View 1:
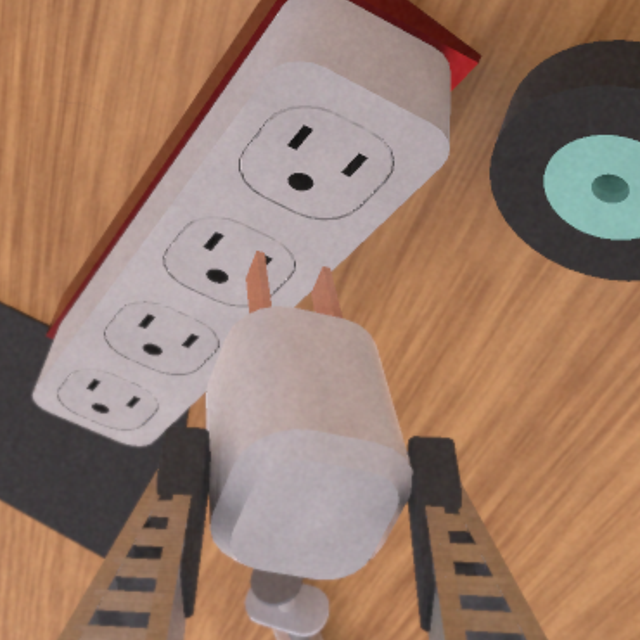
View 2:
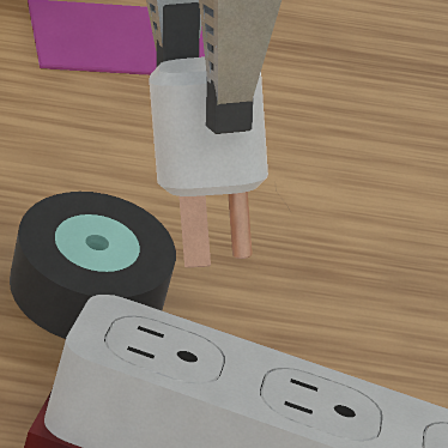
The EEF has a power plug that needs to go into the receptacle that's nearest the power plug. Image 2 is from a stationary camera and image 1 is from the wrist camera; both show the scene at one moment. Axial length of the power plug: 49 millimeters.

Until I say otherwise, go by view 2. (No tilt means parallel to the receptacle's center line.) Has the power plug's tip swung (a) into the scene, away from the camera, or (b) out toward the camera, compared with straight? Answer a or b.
b
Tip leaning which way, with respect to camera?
Toward the camera.
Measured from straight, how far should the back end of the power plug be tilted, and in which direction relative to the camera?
6°, toward the camera
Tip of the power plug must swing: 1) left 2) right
1
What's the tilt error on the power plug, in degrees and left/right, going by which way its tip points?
20° right
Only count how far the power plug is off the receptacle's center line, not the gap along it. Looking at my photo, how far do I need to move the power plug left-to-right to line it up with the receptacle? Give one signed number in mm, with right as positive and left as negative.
-6 mm
